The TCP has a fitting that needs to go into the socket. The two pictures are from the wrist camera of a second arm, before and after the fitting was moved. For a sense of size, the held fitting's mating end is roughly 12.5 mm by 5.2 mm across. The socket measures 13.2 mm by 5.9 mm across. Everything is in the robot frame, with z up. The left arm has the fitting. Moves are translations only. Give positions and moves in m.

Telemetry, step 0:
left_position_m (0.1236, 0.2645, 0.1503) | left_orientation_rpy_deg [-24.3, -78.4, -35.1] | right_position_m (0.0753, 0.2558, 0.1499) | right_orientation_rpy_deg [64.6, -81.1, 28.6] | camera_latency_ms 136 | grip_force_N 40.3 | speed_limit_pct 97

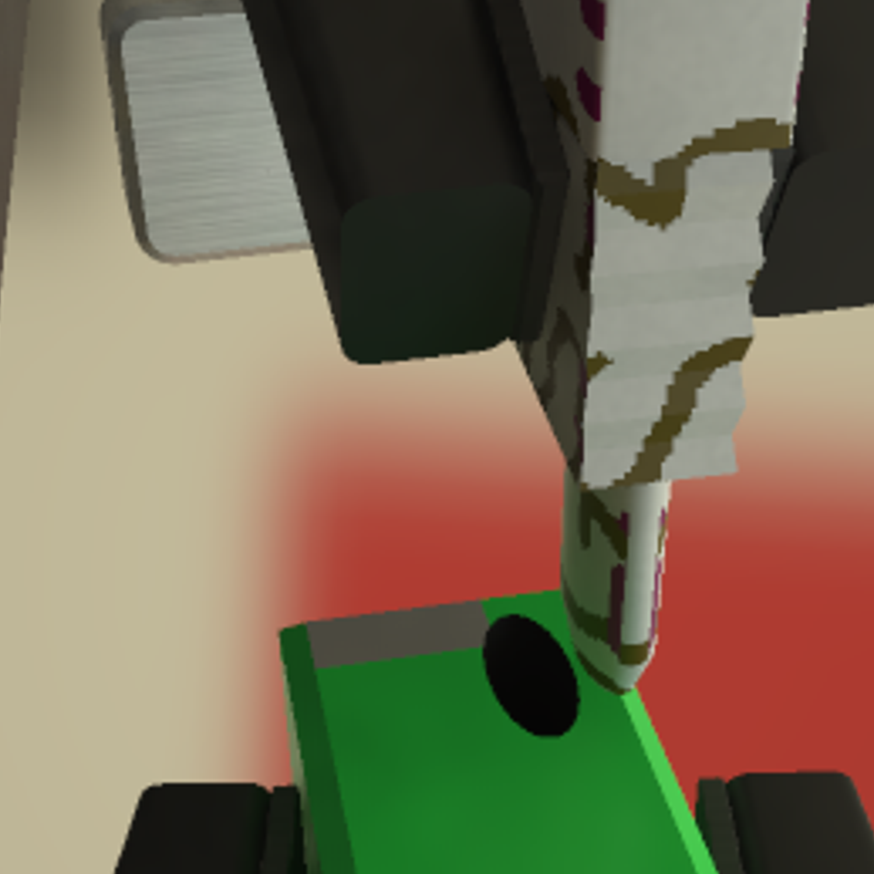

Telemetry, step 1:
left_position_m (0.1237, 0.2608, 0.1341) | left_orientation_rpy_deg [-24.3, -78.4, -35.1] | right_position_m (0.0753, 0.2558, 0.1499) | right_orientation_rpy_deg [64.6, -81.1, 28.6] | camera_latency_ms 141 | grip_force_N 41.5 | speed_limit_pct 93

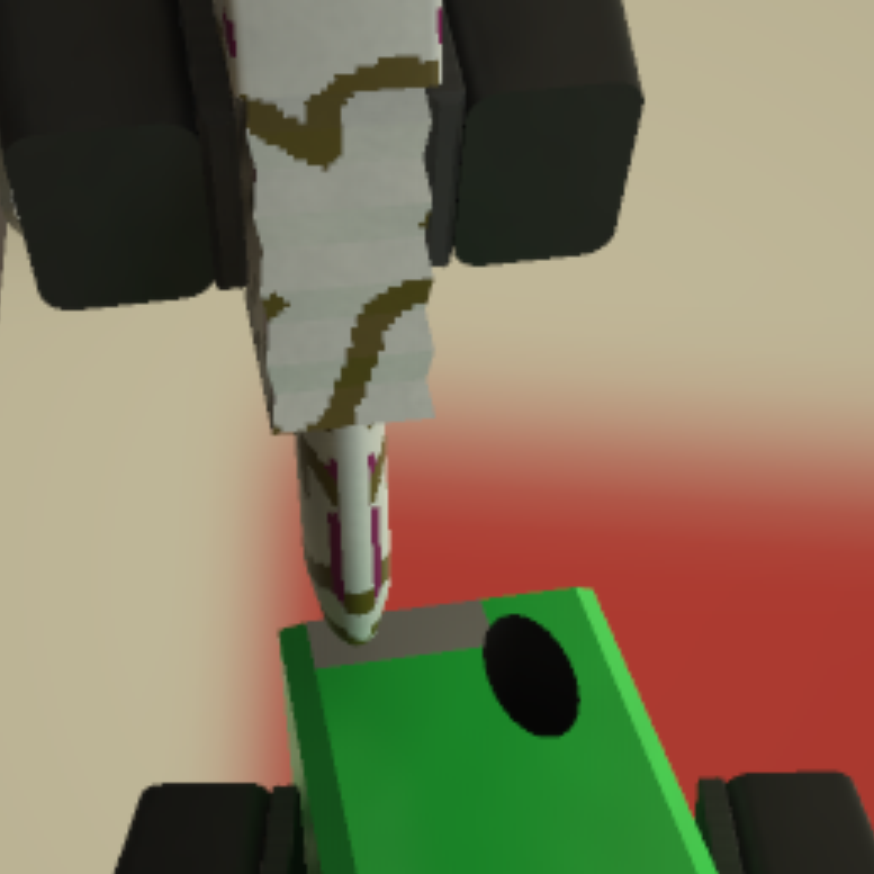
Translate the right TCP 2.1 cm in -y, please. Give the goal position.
(0.0753, 0.2348, 0.1499)
